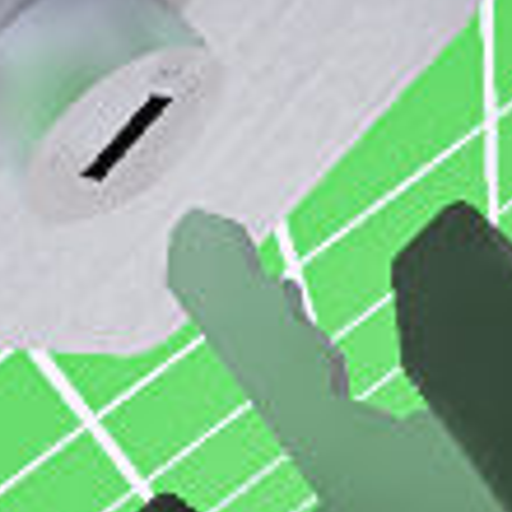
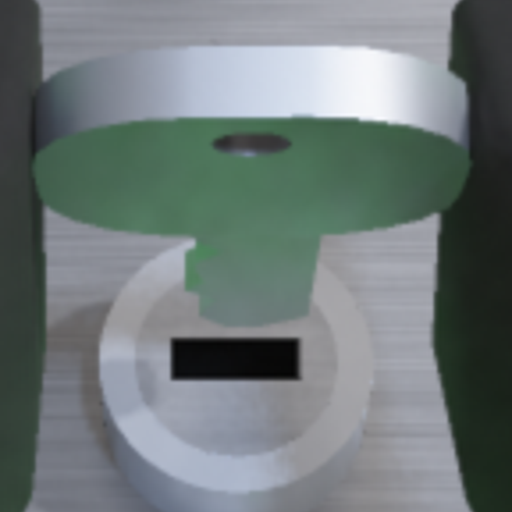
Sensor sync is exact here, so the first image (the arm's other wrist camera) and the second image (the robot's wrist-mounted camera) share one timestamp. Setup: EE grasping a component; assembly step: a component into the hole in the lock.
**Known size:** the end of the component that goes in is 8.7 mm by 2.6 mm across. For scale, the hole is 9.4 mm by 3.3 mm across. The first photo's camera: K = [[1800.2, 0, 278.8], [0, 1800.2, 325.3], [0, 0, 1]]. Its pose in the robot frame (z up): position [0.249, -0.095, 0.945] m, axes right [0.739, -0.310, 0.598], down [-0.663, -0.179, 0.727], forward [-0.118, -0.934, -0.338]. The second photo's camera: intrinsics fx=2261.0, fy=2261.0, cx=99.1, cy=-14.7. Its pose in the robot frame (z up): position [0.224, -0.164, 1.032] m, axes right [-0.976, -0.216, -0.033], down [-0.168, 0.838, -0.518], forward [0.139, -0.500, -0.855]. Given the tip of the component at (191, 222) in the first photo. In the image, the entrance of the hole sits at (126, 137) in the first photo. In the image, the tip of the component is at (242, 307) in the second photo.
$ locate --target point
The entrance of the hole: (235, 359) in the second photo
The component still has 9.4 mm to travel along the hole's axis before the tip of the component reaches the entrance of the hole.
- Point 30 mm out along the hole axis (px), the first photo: (351, 410)
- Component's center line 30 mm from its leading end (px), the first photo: (398, 502)
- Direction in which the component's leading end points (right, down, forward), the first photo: [-0.52, -0.70, 0.49]
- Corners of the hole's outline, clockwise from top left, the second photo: (171, 337), (300, 338), (301, 380), (171, 380)
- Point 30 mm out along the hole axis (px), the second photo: (245, 174)
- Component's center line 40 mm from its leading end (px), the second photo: (249, 136)
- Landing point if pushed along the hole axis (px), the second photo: (240, 359)
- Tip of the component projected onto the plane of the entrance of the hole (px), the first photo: (123, 140)

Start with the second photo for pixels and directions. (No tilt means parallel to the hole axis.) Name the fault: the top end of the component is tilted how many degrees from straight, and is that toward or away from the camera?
10.2 degrees toward the camera

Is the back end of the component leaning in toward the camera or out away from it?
toward

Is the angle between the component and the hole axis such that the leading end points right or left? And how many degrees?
Right, 0.2 deg

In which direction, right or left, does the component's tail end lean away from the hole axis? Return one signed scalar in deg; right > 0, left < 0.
-0.2

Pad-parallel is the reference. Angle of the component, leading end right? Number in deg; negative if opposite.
1.7

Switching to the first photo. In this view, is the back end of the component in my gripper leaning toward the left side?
Yes

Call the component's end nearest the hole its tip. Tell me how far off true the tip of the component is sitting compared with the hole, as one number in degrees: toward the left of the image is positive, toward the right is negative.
-2.5°
